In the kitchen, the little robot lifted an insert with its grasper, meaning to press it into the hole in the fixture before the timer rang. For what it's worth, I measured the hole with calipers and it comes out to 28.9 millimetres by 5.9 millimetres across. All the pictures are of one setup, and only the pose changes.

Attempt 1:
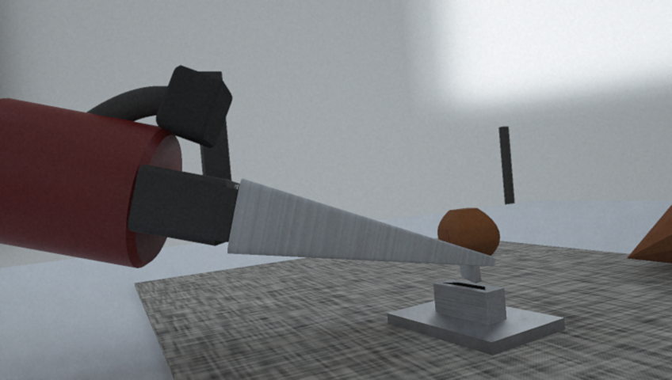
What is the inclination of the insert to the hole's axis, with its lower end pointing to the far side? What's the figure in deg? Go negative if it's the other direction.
-2

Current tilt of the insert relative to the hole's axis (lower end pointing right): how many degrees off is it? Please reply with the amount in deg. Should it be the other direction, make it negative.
+3
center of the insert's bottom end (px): (472, 279)
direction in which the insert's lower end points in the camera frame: [0.13, 0.99, -0.03]

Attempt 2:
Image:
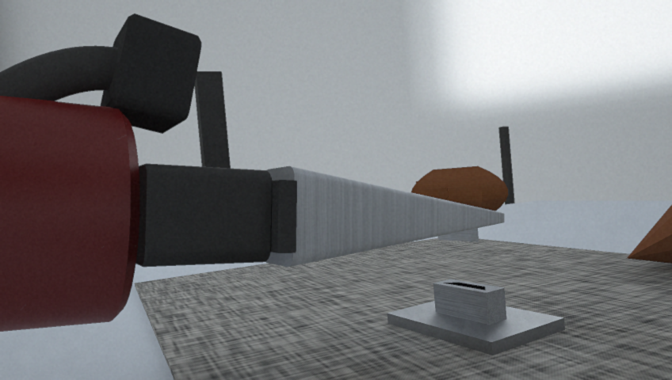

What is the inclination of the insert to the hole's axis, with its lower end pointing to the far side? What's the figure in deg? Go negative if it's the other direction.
0

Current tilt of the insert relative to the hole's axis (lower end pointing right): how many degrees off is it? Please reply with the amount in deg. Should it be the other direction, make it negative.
0
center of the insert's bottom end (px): (460, 240)
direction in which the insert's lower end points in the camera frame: [0.08, 1.00, 0.03]

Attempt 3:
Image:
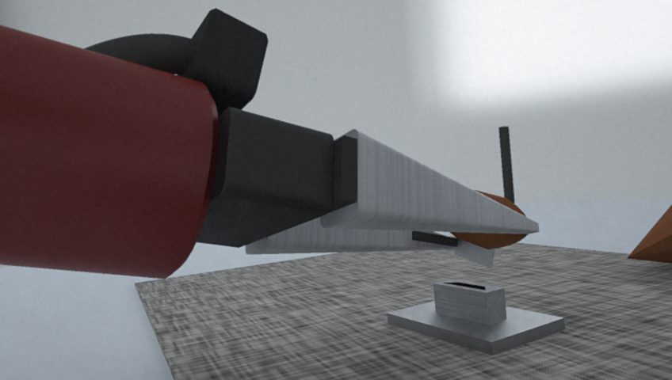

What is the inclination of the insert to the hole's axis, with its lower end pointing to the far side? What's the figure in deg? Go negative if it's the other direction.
+7

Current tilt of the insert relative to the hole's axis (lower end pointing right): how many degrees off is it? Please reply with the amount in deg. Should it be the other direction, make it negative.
-12
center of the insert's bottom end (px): (474, 260)
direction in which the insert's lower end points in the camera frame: [-0.10, 0.98, 0.18]

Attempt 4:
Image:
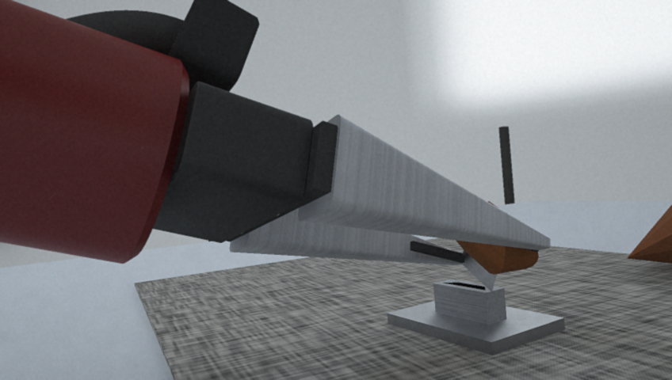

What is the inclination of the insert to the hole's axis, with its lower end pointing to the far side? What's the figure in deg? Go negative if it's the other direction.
+22

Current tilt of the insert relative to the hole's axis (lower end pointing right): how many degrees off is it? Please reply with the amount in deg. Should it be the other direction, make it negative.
-15
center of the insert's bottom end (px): (479, 276)
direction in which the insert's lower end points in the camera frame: [-0.10, 0.90, 0.43]

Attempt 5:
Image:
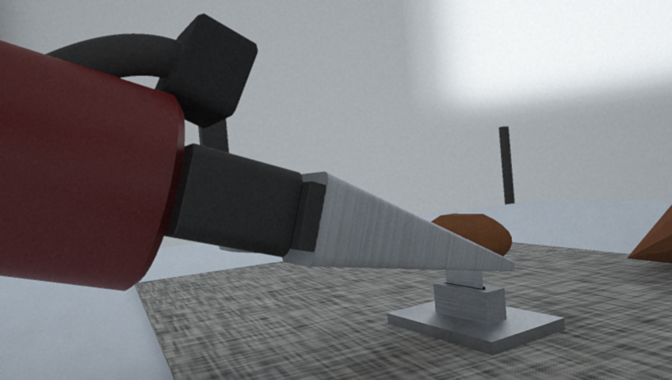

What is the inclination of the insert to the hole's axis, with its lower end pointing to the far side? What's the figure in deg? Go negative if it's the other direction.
0

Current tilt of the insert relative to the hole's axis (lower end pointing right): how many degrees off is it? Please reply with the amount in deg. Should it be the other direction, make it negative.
0
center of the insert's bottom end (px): (467, 285)
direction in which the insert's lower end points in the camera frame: [0.09, 1.00, 0.02]
